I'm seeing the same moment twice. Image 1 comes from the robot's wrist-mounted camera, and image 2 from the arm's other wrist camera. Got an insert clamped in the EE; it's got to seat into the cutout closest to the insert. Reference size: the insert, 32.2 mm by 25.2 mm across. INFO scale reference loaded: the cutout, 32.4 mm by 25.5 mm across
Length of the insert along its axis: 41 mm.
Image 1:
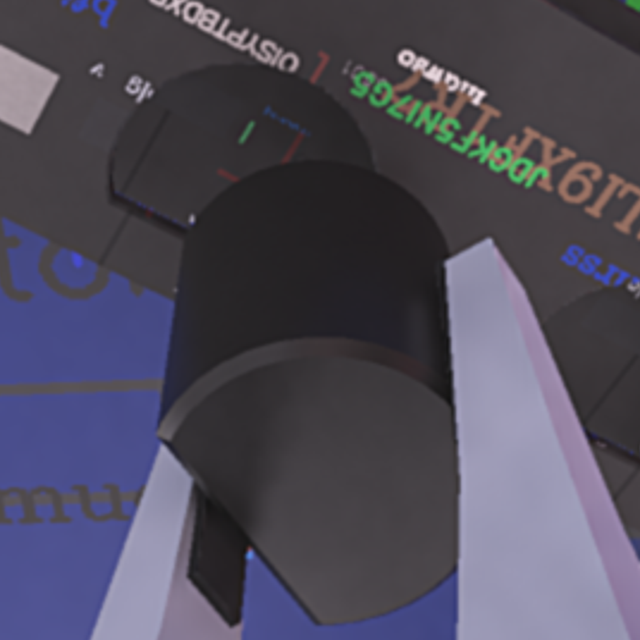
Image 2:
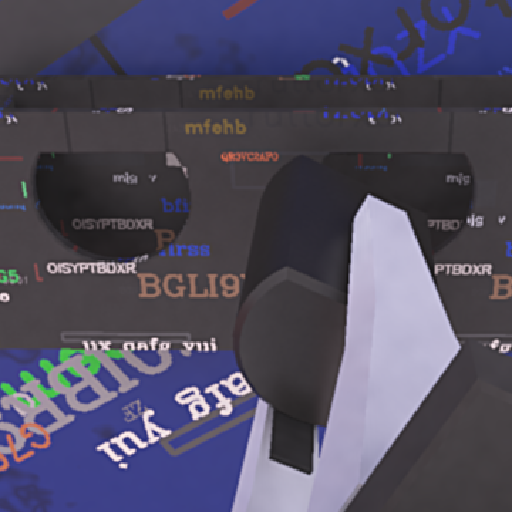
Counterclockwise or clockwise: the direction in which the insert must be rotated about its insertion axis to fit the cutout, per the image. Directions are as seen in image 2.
counterclockwise

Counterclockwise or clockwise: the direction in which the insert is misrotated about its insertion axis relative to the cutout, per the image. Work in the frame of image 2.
clockwise

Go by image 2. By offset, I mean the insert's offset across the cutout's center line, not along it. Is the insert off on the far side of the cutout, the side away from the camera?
No

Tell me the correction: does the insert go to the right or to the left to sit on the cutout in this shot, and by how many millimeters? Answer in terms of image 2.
To the right, 10.6 millimeters

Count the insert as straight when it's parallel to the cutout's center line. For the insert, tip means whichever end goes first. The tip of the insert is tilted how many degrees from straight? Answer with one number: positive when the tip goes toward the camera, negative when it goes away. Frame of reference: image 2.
+2°

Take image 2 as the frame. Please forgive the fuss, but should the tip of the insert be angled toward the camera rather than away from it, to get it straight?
No

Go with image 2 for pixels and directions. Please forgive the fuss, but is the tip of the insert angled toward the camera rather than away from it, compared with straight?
Yes
